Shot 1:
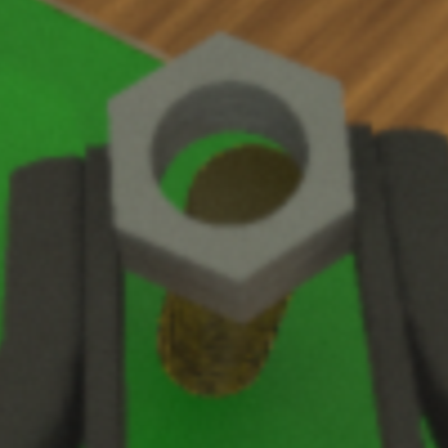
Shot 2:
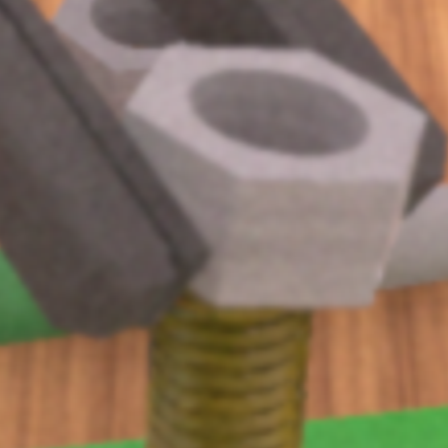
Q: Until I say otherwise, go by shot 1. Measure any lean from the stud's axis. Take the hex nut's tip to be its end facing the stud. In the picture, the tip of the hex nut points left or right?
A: right
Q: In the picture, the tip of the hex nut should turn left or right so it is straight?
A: left
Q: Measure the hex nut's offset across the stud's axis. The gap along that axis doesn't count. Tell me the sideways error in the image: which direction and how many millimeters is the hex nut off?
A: Left, 1.5 mm
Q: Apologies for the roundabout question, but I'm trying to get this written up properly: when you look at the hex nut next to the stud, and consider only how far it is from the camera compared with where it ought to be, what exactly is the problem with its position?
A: It's too close to the camera
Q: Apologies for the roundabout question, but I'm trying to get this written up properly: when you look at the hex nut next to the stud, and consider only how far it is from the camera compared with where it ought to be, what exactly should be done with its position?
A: Move it farther from the camera
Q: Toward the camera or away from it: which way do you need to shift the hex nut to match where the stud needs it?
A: Away
